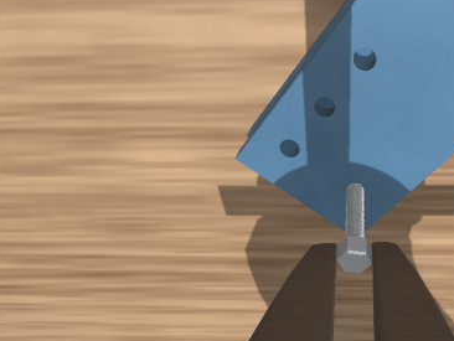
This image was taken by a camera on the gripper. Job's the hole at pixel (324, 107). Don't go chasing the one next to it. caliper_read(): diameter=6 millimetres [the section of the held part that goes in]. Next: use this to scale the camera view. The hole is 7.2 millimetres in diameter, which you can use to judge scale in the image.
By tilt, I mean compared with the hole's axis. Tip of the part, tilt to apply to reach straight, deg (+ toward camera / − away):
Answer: -5°
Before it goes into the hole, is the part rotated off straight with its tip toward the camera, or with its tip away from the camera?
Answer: It's rotated with its tip toward the camera.
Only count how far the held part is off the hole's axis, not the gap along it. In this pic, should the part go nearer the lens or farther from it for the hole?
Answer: Nearer
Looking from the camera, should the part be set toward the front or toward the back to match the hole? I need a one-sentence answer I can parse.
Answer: It should be set toward the front.
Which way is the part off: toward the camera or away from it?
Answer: Away from the camera, 19.4 mm.
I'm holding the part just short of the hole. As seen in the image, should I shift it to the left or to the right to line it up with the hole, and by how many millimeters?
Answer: To the left, 14.9 mm
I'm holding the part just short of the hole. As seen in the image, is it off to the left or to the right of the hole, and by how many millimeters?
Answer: To the right, 14.9 mm
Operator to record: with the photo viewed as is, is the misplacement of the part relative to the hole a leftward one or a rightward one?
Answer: Rightward
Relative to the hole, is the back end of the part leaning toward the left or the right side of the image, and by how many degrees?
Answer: Toward the right side, 4 degrees
